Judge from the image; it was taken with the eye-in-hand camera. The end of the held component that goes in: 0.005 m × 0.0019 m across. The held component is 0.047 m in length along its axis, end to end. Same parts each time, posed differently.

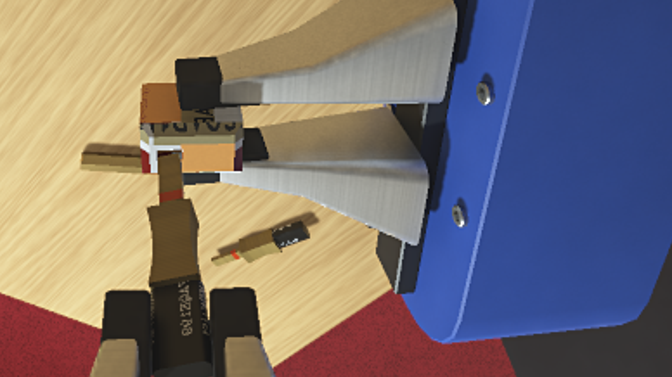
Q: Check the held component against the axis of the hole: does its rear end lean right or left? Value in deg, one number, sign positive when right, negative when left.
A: 3

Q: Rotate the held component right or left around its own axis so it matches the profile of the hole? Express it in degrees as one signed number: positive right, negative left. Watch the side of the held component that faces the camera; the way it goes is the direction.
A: 12

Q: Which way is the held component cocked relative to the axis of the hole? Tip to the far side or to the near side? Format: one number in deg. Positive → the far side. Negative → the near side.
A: -5

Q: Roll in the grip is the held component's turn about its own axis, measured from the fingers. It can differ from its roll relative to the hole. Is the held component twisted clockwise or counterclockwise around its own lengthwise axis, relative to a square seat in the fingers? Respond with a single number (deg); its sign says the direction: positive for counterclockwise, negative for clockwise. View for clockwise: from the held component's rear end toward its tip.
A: 12

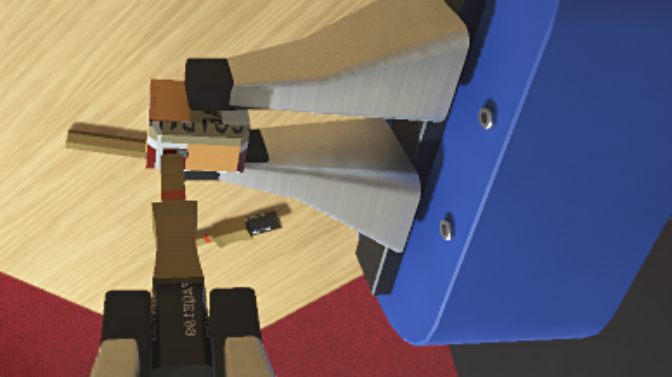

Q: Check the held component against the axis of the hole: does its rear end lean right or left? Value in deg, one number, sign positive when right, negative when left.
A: 2

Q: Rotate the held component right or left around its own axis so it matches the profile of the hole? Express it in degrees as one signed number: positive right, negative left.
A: 5

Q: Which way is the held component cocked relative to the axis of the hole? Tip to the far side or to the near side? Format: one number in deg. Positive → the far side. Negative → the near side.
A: -3

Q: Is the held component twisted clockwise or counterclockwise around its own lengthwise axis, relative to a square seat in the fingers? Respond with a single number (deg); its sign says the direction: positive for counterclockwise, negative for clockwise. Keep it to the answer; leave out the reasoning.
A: 0

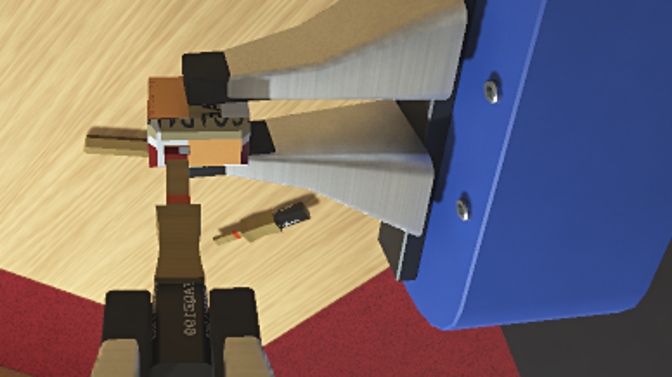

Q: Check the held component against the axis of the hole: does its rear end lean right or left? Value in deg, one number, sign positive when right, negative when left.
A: 0

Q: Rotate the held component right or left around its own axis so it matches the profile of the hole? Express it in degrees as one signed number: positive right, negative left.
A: 0

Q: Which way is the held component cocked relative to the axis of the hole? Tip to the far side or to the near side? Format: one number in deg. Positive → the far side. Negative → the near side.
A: 0

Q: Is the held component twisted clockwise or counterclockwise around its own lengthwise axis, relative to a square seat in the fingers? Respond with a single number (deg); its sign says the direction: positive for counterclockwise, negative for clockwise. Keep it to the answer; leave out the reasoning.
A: 0

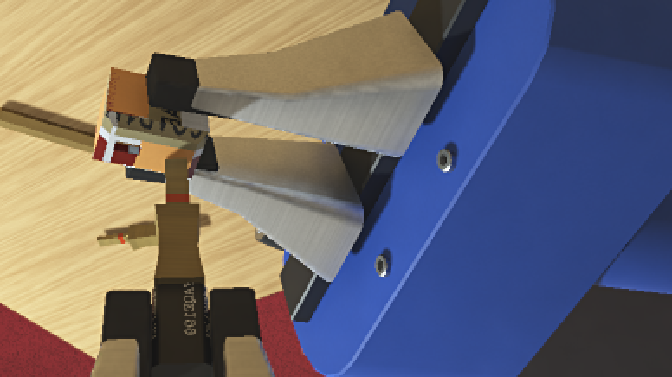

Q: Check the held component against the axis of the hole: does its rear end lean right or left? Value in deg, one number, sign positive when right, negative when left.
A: 0

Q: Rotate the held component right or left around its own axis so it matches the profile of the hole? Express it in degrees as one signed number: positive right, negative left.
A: 16

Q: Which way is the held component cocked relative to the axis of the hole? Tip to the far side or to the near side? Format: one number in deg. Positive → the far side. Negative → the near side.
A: 0

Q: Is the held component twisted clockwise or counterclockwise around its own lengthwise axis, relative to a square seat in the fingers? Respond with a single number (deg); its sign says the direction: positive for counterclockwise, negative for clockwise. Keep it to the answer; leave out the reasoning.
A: 0

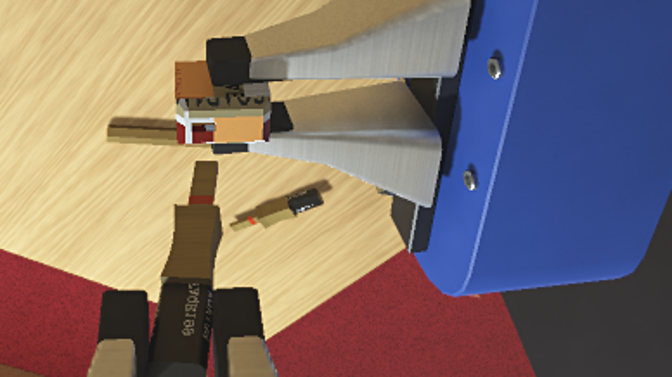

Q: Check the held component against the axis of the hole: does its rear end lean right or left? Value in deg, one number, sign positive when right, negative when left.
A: -9

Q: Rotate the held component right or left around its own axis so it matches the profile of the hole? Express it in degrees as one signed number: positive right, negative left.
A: 6

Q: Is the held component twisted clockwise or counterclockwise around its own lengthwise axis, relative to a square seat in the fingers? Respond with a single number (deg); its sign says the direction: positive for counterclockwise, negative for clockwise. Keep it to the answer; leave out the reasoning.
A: 6

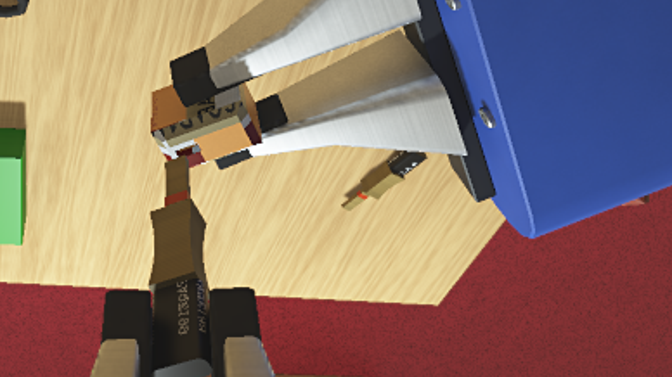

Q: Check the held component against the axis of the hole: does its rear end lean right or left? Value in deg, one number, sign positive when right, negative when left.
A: 0

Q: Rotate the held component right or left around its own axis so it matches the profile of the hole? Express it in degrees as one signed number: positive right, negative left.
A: 0

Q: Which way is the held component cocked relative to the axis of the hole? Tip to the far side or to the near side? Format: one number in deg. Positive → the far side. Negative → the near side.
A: -1

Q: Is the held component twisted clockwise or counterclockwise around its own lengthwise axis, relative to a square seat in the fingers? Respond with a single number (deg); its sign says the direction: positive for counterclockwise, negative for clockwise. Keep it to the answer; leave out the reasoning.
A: 23

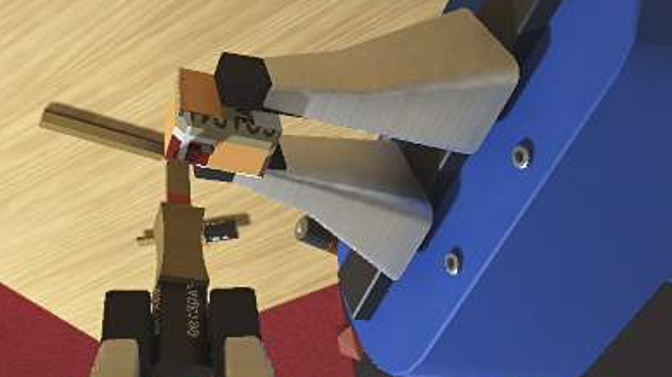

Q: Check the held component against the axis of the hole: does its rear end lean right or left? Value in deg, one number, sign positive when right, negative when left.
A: 0

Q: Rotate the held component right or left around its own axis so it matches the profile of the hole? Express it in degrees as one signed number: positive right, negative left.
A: 2

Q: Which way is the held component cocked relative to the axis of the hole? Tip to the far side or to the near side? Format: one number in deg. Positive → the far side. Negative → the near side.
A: 0

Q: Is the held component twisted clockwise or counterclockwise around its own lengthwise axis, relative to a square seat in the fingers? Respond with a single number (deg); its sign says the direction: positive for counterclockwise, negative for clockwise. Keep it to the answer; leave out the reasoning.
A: -14
